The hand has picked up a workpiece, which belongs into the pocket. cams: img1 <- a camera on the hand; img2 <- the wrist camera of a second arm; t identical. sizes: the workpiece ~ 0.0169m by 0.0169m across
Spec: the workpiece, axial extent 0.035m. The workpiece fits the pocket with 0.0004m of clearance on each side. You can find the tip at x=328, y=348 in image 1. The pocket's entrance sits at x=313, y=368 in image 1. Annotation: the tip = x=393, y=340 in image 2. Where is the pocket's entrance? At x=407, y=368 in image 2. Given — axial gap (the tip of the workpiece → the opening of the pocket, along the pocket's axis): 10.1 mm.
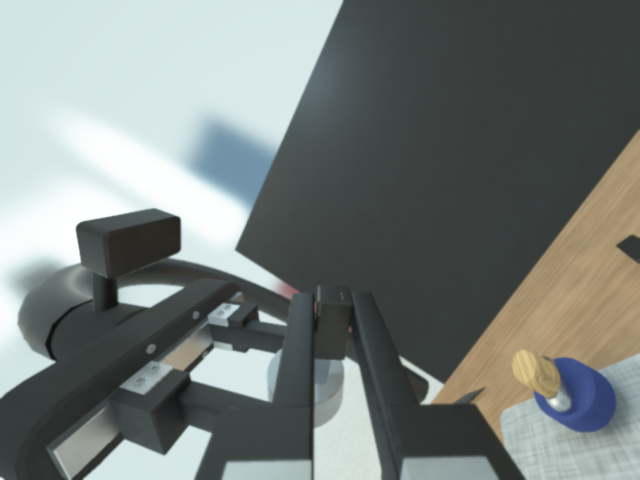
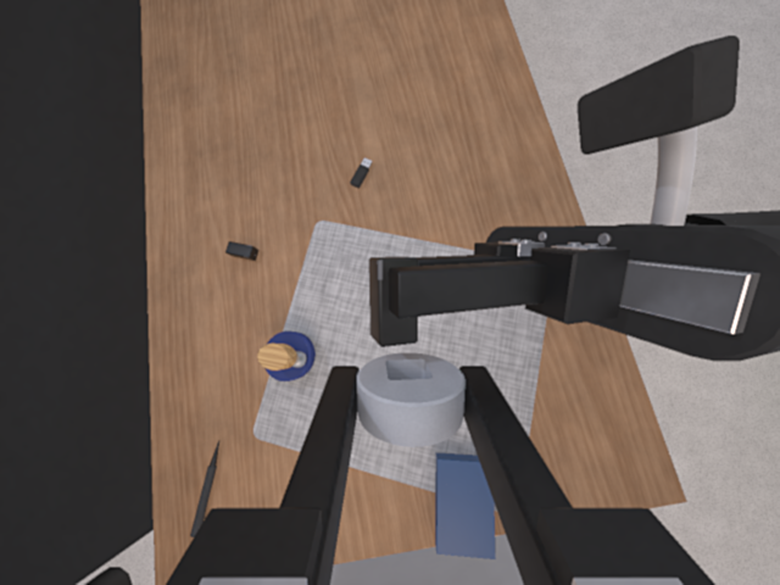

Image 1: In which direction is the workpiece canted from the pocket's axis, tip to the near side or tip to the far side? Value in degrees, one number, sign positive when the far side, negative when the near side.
0.7
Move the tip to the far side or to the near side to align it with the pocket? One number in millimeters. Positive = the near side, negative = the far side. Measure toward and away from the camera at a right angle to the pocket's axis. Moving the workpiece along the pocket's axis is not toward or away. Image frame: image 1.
4
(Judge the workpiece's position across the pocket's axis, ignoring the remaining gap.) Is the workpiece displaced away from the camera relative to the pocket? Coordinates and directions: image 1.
Yes
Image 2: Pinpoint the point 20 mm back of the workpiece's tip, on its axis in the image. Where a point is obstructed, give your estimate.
x=392, y=294
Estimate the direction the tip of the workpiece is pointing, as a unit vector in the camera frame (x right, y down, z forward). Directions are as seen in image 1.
[-0.08, 0.94, 0.32]
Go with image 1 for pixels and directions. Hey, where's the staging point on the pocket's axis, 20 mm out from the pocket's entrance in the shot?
x=313, y=338
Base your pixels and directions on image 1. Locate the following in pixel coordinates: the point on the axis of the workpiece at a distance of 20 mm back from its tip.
x=331, y=318
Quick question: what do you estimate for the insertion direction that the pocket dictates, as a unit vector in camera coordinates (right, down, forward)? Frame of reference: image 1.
[-0.03, 0.95, 0.31]
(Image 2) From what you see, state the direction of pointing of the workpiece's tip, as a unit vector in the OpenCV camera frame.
[0.01, 0.99, 0.15]
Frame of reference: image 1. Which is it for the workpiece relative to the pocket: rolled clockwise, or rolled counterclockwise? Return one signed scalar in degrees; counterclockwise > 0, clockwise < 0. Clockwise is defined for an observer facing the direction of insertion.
13.7
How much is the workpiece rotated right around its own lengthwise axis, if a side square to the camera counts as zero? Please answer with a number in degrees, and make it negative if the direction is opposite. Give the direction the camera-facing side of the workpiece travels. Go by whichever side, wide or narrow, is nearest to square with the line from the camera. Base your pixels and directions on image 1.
7.8
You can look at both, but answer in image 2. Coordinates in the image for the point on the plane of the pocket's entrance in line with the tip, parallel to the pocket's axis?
x=393, y=361
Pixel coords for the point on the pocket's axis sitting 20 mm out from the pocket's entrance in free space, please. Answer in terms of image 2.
x=408, y=322
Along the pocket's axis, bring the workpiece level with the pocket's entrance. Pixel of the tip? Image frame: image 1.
x=327, y=363
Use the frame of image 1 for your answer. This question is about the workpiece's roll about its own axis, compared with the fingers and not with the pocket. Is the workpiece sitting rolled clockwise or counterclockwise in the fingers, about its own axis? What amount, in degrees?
0.1° clockwise
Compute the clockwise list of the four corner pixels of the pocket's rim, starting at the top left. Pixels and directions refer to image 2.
x=385, y=360, x=424, y=359, x=433, y=378, x=388, y=380
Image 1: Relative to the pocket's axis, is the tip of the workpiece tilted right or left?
left
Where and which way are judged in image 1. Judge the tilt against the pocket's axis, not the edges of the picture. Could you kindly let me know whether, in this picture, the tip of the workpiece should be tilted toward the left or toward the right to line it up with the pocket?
The tip should be tilted toward the right.
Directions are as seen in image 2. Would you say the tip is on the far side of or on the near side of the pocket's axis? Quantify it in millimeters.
6 mm to the far side
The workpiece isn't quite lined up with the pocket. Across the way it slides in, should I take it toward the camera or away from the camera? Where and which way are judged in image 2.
toward
